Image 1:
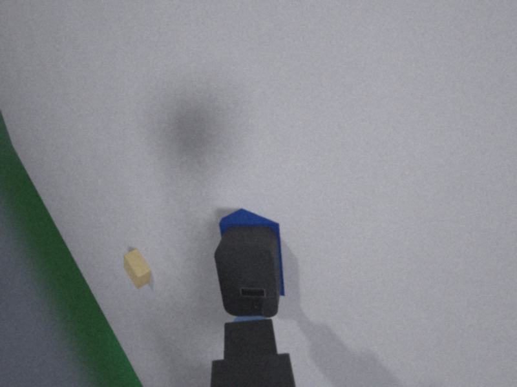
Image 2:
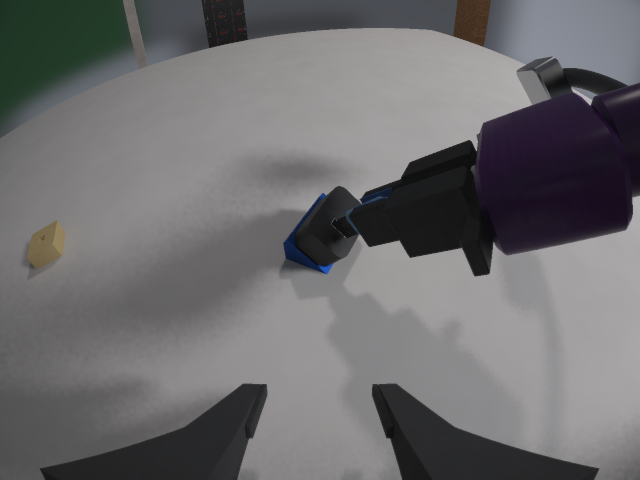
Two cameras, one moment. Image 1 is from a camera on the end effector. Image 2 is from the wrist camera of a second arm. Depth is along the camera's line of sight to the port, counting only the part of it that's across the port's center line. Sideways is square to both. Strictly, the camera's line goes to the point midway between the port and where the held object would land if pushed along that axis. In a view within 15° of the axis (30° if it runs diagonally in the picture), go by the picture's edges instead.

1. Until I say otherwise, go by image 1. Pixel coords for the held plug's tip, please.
(251, 302)
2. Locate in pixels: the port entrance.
(252, 292)
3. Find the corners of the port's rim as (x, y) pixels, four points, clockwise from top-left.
(240, 288), (263, 289), (264, 296), (241, 295)
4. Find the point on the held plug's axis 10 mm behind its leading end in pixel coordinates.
(250, 317)
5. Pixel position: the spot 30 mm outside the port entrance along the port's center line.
(241, 339)
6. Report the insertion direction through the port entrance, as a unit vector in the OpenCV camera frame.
[0.15, -0.42, 0.89]
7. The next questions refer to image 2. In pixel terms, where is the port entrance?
(340, 228)
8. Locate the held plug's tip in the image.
(341, 228)
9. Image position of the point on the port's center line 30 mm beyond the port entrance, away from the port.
(371, 207)
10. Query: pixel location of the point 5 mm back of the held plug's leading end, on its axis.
(347, 226)
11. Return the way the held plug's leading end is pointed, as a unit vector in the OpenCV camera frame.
[-0.58, 0.23, 0.78]
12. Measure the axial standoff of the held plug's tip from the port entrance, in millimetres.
3.8 mm
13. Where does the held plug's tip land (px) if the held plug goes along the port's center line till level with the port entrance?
(338, 231)
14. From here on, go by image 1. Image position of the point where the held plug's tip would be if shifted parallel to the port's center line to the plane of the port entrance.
(253, 296)
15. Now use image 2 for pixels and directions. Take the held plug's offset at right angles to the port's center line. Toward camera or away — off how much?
3.0 mm toward the camera.
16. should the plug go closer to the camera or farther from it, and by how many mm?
farther from the camera, 3.0 mm
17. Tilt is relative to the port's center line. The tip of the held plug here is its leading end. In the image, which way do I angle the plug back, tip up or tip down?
Tip down
